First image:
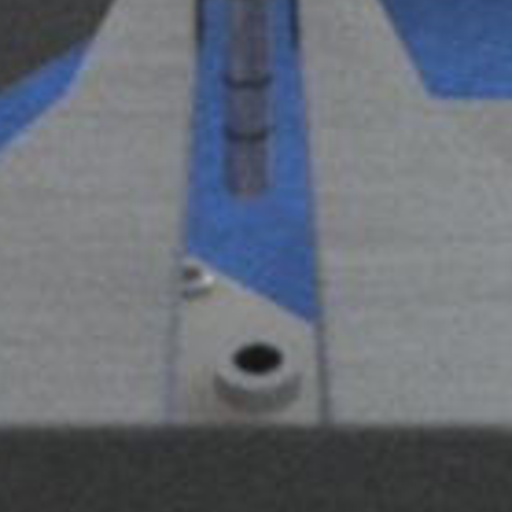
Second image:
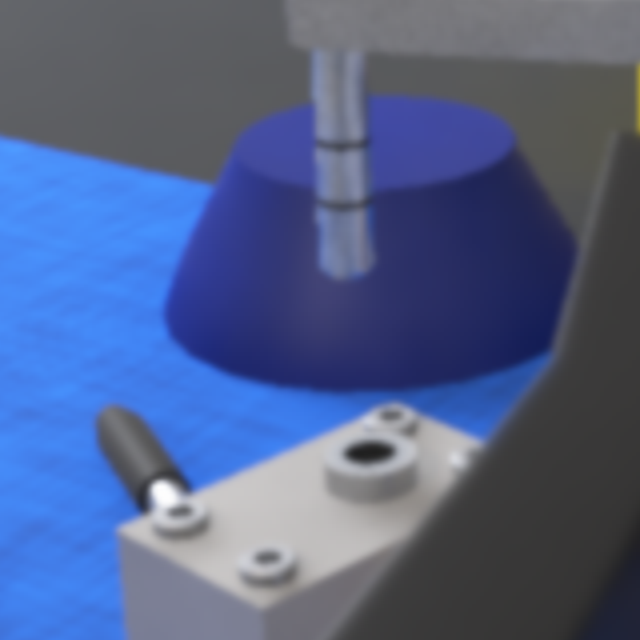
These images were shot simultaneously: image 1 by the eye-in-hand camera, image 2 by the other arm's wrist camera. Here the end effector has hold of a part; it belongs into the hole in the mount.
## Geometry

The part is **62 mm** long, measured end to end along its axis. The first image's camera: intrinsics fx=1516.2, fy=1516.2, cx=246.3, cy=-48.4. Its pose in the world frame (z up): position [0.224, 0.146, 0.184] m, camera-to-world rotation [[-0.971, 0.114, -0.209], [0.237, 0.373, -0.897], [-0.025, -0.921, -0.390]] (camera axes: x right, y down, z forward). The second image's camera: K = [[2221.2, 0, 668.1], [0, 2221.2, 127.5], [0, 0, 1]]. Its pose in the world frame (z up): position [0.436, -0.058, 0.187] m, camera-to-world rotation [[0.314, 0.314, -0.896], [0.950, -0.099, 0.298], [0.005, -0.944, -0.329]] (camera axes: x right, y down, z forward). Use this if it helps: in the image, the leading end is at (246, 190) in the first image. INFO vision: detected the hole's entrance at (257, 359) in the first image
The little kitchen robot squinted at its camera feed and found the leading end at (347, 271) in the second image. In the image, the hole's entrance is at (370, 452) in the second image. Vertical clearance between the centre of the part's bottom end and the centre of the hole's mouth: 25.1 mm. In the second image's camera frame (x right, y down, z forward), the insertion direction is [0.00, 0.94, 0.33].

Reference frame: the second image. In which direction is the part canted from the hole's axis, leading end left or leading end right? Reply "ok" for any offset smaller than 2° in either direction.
ok
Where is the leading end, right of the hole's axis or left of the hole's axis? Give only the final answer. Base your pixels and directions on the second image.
left
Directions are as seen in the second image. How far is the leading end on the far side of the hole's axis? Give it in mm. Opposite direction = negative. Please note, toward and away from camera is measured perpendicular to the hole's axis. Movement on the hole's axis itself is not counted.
-0.7
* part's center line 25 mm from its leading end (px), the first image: (246, 14)
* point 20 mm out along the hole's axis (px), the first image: (254, 231)
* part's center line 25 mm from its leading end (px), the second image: (341, 74)
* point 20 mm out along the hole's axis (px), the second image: (363, 306)
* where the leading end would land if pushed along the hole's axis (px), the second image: (355, 456)
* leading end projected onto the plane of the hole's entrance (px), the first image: (251, 351)
